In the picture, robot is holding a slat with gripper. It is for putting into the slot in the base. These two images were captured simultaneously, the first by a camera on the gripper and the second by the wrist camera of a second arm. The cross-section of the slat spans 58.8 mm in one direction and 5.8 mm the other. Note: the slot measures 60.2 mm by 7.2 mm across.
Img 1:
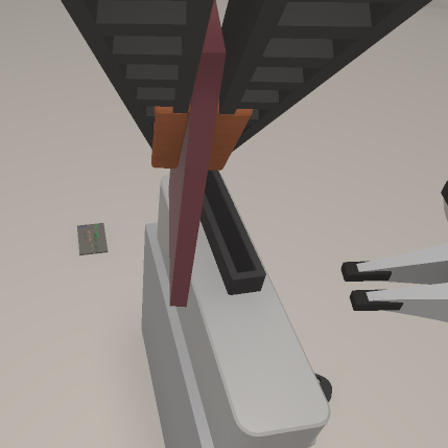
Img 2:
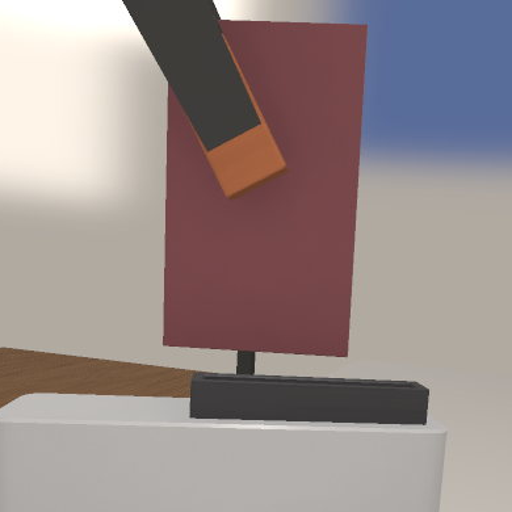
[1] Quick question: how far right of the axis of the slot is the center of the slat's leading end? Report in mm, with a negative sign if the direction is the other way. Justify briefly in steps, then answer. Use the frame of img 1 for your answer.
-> Leading end at [176, 239], slot at [222, 213]
Gap along the axis ≈ 4.8 mm
Pushed straight in, it lands at [175, 247]
Its miss has a component of 40.4 px left
Scale that way ≈ 2.46 px/mm
Offset = 40.4 / 2.46 = 16.4 mm
Final answer: -16.4

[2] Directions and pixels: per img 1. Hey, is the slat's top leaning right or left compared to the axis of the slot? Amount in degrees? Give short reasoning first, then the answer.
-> Leading end at [176, 239]
50 mm back along its center line: [187, 141]
If it were straight, that would be at [187, 140]
The difference has a component of 0.3 px right
At about 3.14 px/mm, that's 0.3 / 3.14 = 0.1 mm
Its top leans asin(0.1 / 50) = 0° that way
Final answer: 0°

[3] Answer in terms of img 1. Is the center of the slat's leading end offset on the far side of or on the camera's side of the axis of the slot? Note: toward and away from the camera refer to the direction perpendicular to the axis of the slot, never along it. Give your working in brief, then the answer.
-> Img 1: leading end at [176, 239], slot at [222, 213]
Img 2: leading end at [256, 350], slot at [311, 381]
Let g be the gap along the axis, d the offset away from img 1's camera, and s the offset to the right in img 1
s ≈ -16.4 mm
In img 1 it looks -14.0 mm out along the axis: 0.69 g + 0.72 d + 0.04 s = -14.0
In img 2 it looks 8.5 mm out along the axis: 0.98 g - 0.04 d - 0.17 s = 8.5
Solving: g = 4.9 mm, d = -23.2 mm
Final answer: camera's side

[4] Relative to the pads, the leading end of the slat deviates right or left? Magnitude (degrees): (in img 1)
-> 0°

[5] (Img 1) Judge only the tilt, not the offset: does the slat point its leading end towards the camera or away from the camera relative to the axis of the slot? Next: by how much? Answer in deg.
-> 1° away

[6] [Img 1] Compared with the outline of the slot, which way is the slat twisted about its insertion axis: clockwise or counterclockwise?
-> It's twisted clockwise.

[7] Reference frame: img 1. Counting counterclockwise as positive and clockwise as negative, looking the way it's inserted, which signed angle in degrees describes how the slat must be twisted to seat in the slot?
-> 13°
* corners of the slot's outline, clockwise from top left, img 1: [195, 167], [209, 166], [255, 269], [237, 272]
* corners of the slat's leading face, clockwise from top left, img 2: [162, 345], [168, 344], [347, 355], [347, 357]
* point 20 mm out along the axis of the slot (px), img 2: [316, 311]
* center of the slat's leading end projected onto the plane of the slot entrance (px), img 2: [255, 365]

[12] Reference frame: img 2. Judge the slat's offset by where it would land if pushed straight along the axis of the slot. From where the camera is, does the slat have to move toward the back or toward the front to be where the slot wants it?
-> front

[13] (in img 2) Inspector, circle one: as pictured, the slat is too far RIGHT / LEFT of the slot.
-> Left

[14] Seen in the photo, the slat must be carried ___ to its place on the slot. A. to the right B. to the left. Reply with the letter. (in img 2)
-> A
